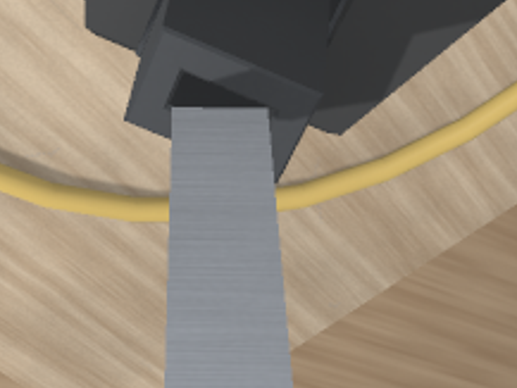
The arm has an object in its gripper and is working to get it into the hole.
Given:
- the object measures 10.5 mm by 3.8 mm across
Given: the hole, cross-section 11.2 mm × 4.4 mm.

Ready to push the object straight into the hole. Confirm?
No. Tilt the object's rear end 5° left and 5° away from the camera, pivoting on its tip. Twist it 21° clockwise, as seen from its rear end. Then push it straight in.
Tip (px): (219, 124)
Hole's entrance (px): (221, 109)
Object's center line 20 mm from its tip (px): (222, 212)
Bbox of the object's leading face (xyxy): [171, 107, 267, 140]
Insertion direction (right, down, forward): [0.10, -0.69, 0.71]
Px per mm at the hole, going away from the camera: 8.0
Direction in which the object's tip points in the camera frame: [0.00, -0.65, 0.76]
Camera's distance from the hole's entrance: 16.6 cm
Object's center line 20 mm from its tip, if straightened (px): (202, 224)
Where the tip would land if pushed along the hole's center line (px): (222, 107)
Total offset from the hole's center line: 0 mm
